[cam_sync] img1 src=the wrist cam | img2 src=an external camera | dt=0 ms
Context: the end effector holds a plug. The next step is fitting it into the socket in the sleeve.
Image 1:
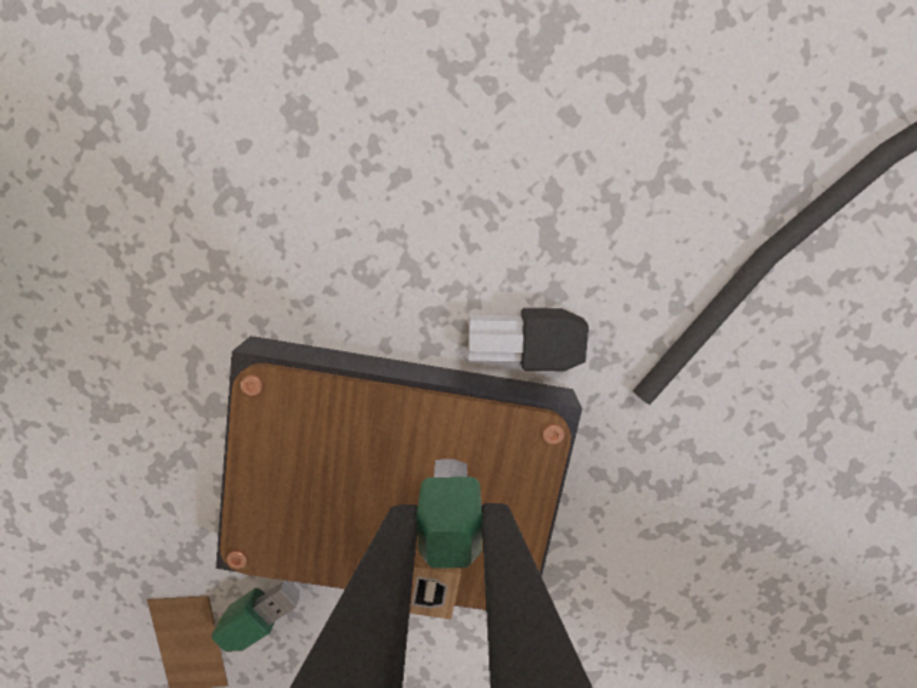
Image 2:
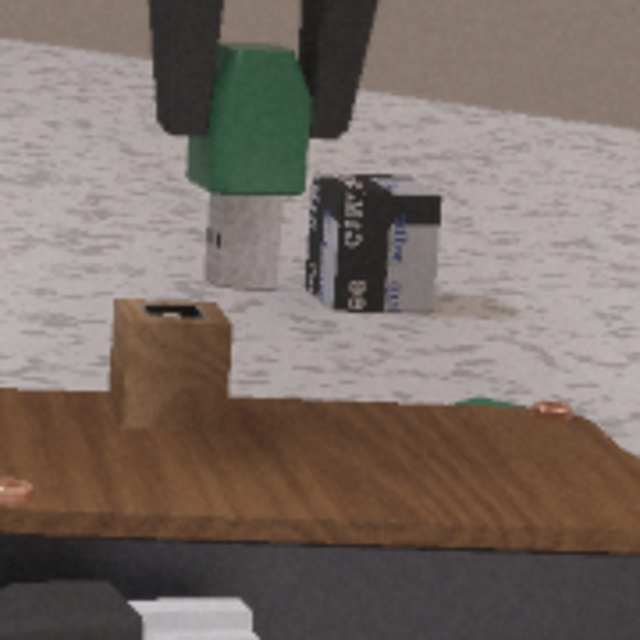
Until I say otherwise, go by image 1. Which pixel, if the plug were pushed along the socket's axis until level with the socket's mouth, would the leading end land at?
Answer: [452, 451]
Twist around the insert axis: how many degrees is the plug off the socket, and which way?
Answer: 11°, counterclockwise
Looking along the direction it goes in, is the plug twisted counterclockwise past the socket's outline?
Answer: Yes.
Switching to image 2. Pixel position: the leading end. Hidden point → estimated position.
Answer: [238, 284]
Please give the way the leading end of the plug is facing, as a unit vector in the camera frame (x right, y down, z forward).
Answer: [-0.07, 1.00, -0.01]
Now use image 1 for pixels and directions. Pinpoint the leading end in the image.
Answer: [451, 474]
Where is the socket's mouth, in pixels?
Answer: [430, 593]
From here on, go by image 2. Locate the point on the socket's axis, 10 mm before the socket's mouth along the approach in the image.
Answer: [178, 238]
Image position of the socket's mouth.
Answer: [173, 311]
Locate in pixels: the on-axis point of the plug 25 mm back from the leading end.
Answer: [251, 84]
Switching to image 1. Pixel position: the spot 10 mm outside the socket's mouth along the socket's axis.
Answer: [428, 618]
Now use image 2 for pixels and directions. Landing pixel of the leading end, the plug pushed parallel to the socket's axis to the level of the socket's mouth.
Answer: [231, 382]
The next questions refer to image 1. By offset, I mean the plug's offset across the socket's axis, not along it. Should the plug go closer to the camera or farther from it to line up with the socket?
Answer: Farther
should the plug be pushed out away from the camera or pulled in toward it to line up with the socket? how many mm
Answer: pushed out away from the camera, 43 mm
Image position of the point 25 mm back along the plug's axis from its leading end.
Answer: [449, 535]
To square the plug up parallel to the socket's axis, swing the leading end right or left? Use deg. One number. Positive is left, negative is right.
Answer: 0
